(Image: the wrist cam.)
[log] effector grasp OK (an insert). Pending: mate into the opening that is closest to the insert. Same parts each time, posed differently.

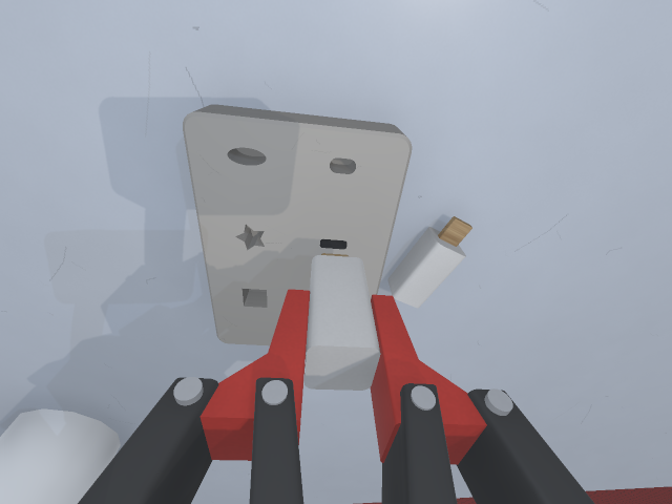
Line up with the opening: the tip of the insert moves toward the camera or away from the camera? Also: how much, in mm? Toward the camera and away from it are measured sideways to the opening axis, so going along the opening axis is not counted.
away, 3.9 mm
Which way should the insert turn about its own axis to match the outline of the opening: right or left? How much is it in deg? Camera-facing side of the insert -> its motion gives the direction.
0°
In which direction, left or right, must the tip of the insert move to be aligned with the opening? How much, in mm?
left, 0.3 mm
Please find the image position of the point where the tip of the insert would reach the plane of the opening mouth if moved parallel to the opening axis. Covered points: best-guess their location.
(333, 236)
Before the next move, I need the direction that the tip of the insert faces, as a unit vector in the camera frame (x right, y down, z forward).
[-0.03, -0.56, 0.83]
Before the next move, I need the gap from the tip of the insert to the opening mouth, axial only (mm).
15.8 mm

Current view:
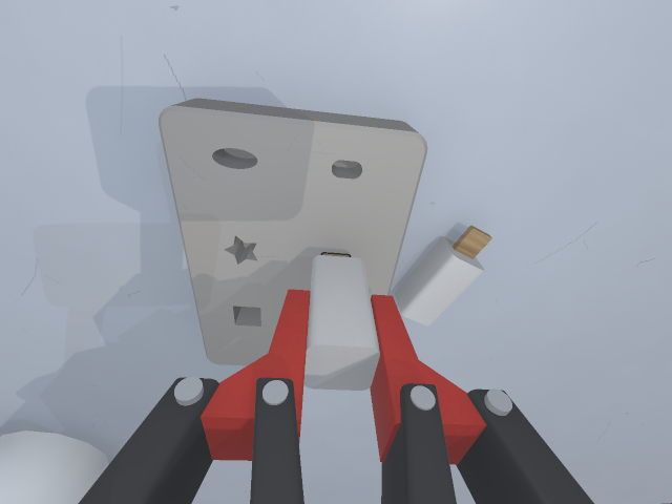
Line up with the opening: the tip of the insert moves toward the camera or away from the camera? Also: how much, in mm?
0.0 mm
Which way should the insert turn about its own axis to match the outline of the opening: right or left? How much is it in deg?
0°
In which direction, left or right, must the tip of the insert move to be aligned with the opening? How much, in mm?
0.0 mm
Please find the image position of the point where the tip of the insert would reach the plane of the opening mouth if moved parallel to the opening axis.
(335, 257)
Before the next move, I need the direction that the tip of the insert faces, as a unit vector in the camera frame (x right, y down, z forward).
[-0.03, -0.55, 0.84]
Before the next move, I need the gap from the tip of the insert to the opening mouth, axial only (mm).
0.2 mm
